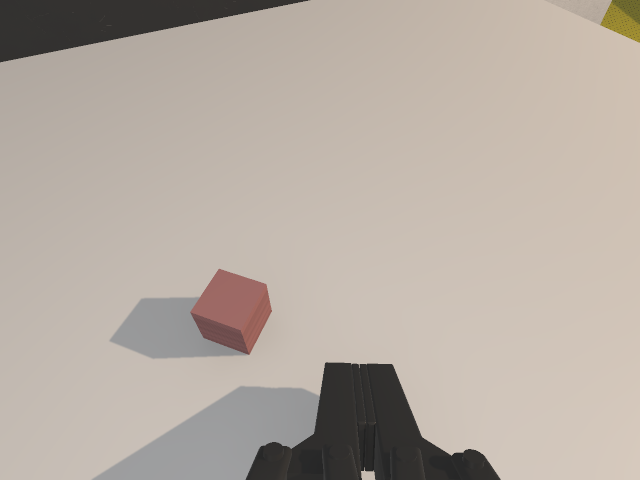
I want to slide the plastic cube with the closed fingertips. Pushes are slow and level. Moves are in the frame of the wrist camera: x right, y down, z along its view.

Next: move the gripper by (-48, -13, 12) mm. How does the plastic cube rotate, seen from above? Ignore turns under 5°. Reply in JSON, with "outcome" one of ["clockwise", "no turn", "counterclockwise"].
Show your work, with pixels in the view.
The push goes from (358, 383) to (229, 336).
In the view, it goes mostly left.
The center of mass is at (234, 311).
The push's line passes below the center of mass.
Pushing left, below the center of mass, turns it clockwise.
Answer: {"outcome": "clockwise"}

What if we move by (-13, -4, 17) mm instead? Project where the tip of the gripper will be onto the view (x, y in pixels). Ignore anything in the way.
(320, 357)

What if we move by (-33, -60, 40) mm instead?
(276, 217)

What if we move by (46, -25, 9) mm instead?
(478, 307)

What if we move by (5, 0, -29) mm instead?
(387, 420)
